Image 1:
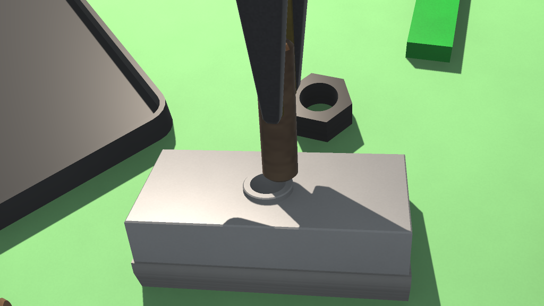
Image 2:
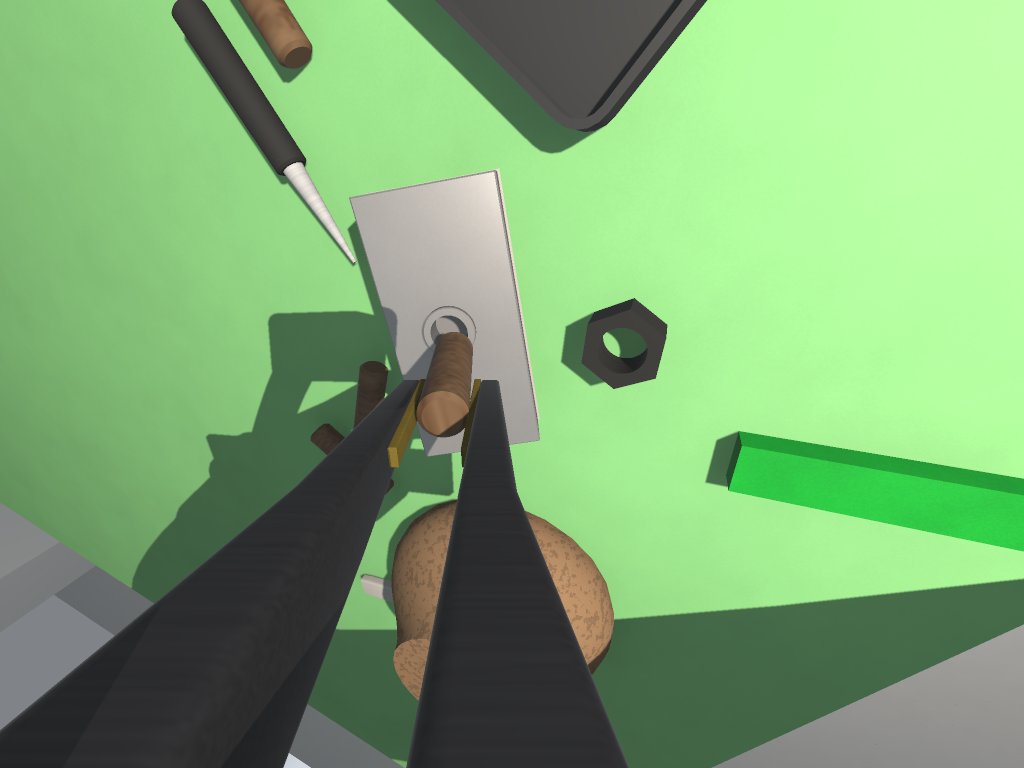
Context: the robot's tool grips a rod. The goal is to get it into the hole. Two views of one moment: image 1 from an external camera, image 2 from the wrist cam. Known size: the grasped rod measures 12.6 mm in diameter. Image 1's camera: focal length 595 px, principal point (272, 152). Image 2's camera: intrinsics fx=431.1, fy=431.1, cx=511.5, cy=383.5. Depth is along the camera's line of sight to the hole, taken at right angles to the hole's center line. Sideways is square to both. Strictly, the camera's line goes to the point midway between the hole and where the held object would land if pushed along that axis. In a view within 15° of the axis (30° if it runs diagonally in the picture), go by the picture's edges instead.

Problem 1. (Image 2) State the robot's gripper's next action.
Swing the rod's back end 3° left, pivoting on its leading end. Move the rod 4 mm left and 3 mm towards the camera. Then push it straight in.
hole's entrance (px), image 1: (267, 183)
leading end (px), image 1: (280, 174)
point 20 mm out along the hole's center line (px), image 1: (263, 135)
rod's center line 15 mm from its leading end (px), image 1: (278, 137)
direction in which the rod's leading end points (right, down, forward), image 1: [0.05, 0.87, 0.49]
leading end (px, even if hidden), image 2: (454, 348)
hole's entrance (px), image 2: (449, 333)
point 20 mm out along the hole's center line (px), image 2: (440, 354)
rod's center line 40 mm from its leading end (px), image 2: (445, 400)
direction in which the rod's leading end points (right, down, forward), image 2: [-0.06, -0.41, 0.91]
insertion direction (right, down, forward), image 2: [0.00, -0.41, 0.91]
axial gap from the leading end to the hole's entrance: 3 mm
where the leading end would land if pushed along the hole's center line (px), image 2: (455, 345)
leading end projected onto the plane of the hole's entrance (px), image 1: (280, 181)
